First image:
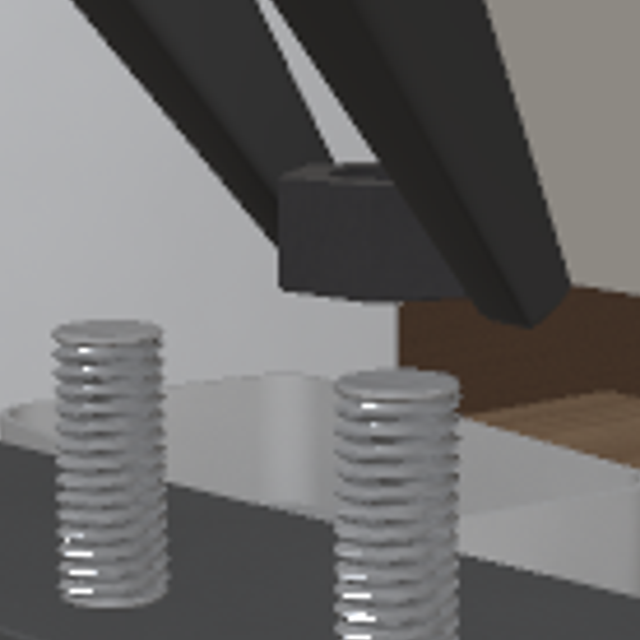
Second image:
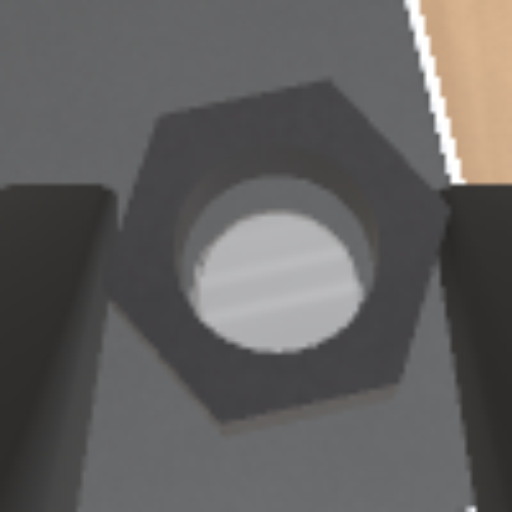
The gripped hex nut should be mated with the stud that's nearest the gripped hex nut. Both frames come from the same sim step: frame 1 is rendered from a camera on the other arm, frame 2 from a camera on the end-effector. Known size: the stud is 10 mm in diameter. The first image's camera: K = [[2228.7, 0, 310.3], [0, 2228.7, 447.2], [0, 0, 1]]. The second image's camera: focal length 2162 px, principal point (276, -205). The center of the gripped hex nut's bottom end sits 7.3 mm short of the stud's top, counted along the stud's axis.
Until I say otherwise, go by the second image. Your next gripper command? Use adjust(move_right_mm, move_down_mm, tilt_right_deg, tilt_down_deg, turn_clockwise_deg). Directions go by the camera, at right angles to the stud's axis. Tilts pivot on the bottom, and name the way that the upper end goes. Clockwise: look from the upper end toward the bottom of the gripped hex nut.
adjust(0.0, 0.0, 0, 0, 0)
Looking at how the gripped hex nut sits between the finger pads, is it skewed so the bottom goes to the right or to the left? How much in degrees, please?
0°
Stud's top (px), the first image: (397, 380)
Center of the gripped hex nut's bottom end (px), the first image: (398, 285)
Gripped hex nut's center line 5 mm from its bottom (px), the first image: (397, 219)
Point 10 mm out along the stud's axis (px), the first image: (397, 249)
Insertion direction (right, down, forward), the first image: [0.00, 0.98, 0.22]
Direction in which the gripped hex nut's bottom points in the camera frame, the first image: [0.01, 0.97, 0.22]
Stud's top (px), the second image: (276, 291)
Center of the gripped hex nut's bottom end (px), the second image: (277, 271)
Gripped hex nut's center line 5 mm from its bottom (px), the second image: (276, 257)
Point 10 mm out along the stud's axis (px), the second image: (276, 263)
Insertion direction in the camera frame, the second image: [0.00, 0.37, 0.93]
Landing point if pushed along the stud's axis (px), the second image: (277, 291)
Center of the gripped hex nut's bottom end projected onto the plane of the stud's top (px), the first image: (397, 380)
